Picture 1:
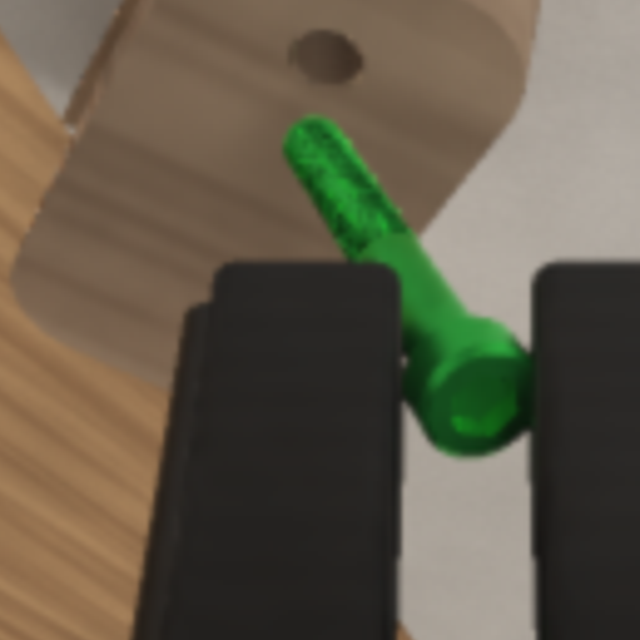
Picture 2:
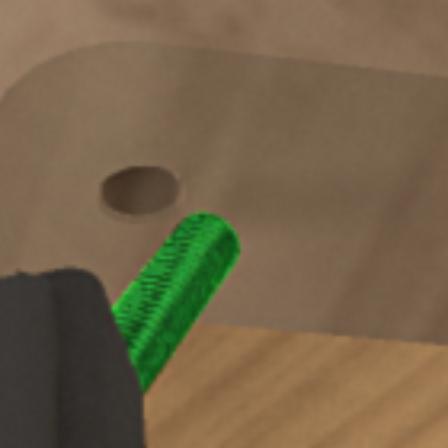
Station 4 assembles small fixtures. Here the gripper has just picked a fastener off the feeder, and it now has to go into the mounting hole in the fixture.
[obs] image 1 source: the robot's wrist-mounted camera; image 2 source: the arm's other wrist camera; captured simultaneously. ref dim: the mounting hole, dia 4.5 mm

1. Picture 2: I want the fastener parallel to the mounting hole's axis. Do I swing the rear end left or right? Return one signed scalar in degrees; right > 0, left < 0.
+23
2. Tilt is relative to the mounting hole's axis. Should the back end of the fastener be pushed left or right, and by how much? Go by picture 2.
Right, 23°
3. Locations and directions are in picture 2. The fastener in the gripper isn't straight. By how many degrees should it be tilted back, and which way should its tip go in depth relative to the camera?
25°, tip toward the camera
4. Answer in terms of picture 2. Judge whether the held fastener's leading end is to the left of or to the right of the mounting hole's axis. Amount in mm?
right, 3.5 mm
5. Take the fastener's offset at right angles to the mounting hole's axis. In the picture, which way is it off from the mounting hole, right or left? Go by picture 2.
right
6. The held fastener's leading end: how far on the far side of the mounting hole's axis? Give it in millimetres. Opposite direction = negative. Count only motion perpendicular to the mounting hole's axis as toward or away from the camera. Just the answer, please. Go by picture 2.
-0.3
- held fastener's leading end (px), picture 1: [312, 143]
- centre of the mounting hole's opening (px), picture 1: [326, 61]
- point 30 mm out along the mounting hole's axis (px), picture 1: [204, 443]
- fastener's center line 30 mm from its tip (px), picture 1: [465, 377]
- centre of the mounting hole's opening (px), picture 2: [141, 195]
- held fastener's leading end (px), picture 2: [208, 241]
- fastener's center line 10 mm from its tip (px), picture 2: [143, 330]
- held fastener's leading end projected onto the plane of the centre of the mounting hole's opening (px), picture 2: [201, 185]
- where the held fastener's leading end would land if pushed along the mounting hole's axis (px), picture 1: [325, 101]
